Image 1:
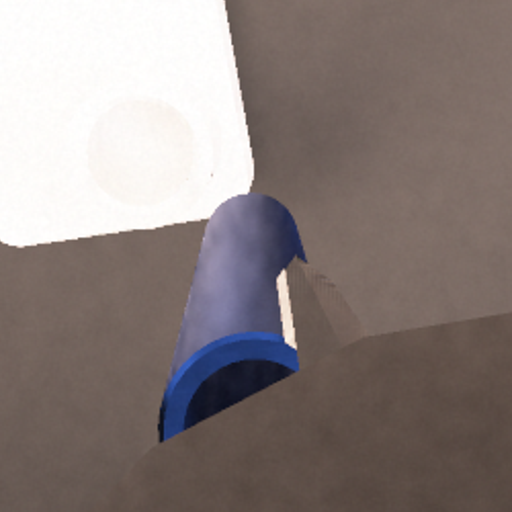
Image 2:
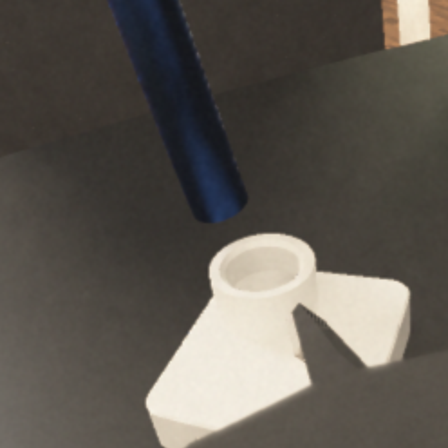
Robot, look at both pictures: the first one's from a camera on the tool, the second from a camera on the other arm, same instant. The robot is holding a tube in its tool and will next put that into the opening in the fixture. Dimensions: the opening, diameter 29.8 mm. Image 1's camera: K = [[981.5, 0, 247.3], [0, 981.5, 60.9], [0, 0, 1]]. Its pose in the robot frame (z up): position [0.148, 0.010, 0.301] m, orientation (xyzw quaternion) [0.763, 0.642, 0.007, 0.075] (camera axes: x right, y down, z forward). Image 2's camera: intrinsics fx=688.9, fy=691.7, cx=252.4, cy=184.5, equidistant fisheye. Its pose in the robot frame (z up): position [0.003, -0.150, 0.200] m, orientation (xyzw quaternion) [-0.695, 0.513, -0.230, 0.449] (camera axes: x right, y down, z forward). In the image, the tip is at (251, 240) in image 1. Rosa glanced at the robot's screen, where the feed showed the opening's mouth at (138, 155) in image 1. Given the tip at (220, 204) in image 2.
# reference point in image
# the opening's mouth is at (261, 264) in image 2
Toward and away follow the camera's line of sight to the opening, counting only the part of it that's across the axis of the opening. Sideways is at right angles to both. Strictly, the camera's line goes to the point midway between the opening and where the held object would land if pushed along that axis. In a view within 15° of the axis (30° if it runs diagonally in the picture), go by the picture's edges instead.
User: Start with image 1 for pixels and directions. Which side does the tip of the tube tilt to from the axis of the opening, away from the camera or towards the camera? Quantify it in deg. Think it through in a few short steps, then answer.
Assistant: Tip at (251, 240)
50 mm back along its center line: (252, 282)
If it were straight, that would be at (232, 311)
The difference has a component of 33.7 px towards the camera
At about 4.49 px/mm, that's 33.7 / 4.49 = 7.5 mm
Its back end leans asin(7.5 / 50) = 9° that way, so its tip points away from the camera
=> away, 9°
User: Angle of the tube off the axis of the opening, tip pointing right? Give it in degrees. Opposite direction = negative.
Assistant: -1
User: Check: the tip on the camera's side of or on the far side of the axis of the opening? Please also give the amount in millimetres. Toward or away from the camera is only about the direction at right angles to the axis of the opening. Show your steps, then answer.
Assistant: Image 1: tip at (251, 240), opening at (138, 155)
Image 2: tip at (220, 204), opening at (261, 264)
Let g be the gap along the axis, d the offset away from image 1's camera, and s the offset to the right in image 1
s ≈ 37.5 mm
In image 1 it looks -3.3 mm out along the axis: 0.29 g + 0.93 d - 0.23 s = -3.3
In image 2 it looks 27.8 mm out along the axis: 0.81 g + 0.25 d + 0.53 s = 27.8
Solving: g = 8.9 mm, d = 3.0 mm
=> far side, 3.0 mm
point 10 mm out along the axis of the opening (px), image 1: (130, 163)
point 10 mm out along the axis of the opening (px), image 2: (258, 243)
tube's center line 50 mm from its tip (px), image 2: (181, 102)
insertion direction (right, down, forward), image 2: [0.14, 0.86, 0.49]
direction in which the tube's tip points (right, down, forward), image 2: [0.28, 0.80, 0.53]
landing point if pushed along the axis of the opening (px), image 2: (223, 221)
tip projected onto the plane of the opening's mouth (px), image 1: (254, 230)
